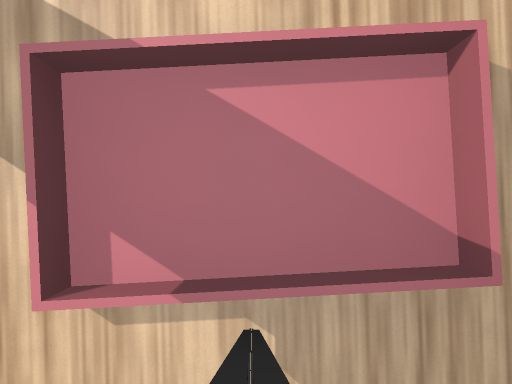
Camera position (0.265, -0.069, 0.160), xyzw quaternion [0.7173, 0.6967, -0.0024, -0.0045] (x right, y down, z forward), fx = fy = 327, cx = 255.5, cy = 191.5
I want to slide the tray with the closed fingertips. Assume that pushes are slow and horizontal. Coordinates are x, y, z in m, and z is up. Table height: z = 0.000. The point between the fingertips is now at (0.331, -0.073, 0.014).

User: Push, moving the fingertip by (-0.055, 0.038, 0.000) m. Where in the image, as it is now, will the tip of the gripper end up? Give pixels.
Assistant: (332, 216)

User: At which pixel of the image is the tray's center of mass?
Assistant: (259, 168)

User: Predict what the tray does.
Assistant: It slides, and turns counterclockwise by about 20° (seen from above).
